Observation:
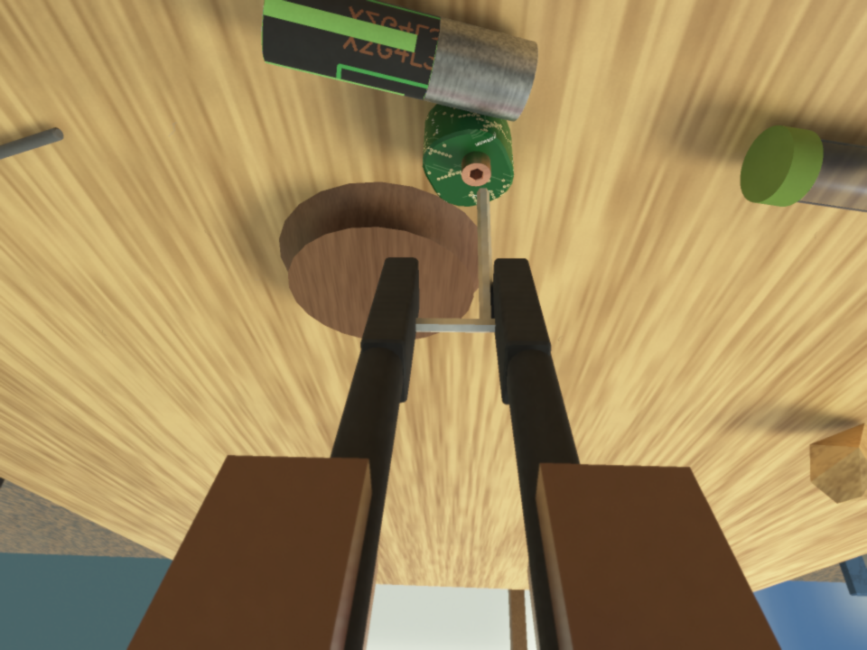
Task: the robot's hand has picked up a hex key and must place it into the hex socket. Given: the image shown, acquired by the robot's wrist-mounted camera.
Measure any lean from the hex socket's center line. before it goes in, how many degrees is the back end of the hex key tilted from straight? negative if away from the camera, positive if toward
+3°

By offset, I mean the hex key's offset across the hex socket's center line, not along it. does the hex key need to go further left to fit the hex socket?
yes

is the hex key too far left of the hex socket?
no

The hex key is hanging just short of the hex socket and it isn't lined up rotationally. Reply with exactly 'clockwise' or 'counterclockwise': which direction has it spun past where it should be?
clockwise

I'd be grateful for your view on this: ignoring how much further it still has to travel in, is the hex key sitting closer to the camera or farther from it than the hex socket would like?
farther
